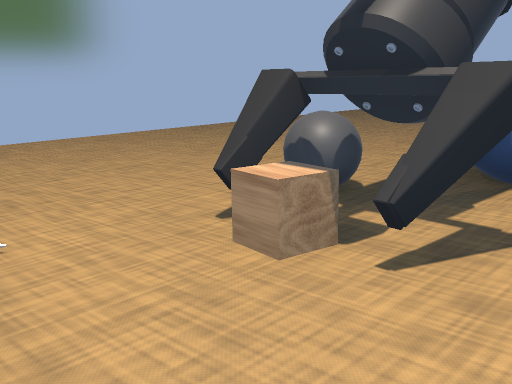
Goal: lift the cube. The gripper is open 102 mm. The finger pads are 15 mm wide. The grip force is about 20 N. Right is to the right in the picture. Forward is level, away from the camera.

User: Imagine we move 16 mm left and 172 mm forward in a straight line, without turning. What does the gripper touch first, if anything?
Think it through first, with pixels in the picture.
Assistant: Path of the gripper's tip: (292, 195) to (258, 149)
Height above the table: 23 mm to 23 mm
After 124 mm, a finger hits the ball at (344, 146).
Answer: The ball
